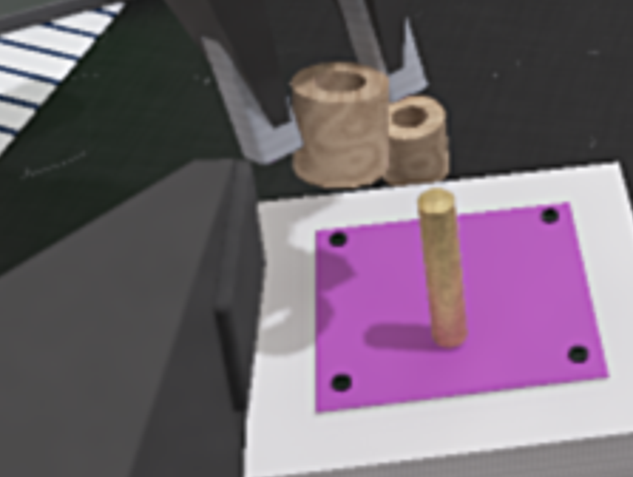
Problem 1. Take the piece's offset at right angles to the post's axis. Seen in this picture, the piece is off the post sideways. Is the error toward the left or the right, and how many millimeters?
Toward the left, 17 mm
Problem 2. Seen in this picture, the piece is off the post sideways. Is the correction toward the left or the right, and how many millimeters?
Toward the right, 17 mm
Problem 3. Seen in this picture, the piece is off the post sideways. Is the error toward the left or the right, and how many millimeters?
Toward the left, 17 mm
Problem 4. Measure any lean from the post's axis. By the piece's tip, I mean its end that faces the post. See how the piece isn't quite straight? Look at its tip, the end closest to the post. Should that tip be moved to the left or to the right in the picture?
Right
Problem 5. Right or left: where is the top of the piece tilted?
right
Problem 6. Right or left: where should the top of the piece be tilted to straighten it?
left
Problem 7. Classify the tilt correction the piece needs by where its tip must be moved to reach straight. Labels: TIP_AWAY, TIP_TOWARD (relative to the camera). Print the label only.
TIP_AWAY
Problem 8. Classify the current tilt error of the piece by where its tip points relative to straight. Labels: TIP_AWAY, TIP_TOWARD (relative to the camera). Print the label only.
TIP_TOWARD
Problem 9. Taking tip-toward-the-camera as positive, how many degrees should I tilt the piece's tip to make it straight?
-11 degrees
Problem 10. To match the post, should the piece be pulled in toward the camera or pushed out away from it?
Pulled in
